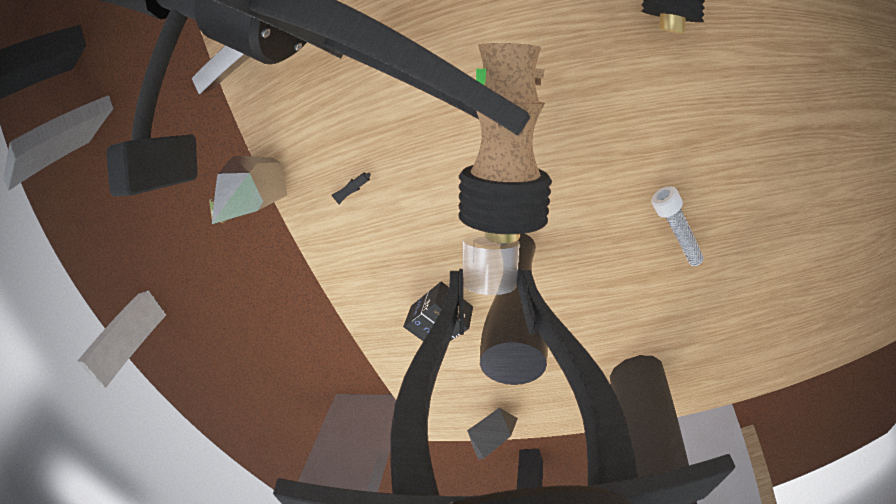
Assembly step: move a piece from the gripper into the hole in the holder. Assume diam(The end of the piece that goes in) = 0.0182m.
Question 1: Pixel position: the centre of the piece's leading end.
x=502, y=236

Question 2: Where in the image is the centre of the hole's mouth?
x=491, y=241

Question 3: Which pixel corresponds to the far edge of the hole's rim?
x=491, y=236

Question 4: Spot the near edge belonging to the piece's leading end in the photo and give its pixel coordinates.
x=502, y=243

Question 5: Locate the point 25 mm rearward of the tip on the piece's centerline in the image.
x=504, y=189

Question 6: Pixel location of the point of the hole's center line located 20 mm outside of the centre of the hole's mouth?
x=492, y=203

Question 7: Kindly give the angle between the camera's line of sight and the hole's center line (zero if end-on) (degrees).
74.5

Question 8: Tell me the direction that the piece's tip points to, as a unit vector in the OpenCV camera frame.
[0.00, 0.88, 0.47]

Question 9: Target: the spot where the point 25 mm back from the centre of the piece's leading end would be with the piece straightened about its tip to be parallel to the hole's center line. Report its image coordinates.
x=504, y=187

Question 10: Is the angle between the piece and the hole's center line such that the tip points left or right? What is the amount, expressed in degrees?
0.5° left

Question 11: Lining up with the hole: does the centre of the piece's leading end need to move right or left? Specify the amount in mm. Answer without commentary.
5.4 mm left

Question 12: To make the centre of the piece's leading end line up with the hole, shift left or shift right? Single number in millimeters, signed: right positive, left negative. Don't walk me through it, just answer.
-5.4

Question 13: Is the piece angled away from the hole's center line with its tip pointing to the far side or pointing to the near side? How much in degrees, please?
9.9° to the far side

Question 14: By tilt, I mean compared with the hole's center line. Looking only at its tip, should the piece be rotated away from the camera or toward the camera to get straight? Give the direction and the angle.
Toward the camera, 9.9°
